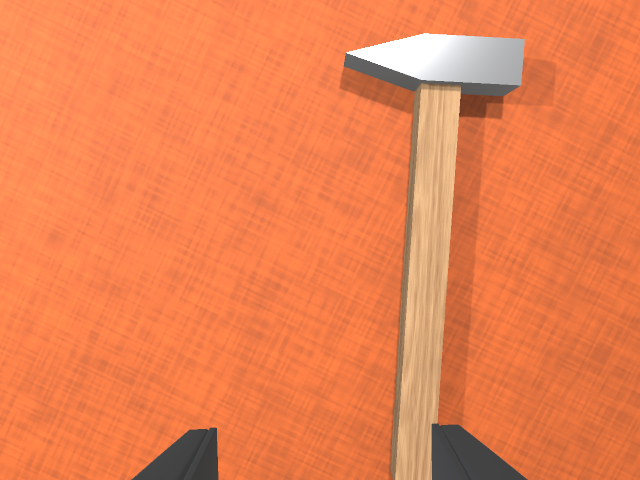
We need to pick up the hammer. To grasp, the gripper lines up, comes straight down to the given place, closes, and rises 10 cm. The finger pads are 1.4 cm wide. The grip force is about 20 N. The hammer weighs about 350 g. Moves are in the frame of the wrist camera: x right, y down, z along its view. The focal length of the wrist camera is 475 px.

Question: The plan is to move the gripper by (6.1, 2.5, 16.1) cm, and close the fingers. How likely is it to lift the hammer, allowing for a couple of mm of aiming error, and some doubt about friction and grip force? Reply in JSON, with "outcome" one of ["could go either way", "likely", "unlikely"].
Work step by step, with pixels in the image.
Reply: Open fingertips: (395, 368) and (475, 366)
Their height above the table: 2.1 cm
Way in: clear.
Between the pads: nothing. They close 0.3 cm short of it.
Answer: {"outcome": "unlikely"}

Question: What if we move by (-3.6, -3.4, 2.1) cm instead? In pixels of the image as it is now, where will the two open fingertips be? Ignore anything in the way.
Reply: (88, 281) and (263, 278)
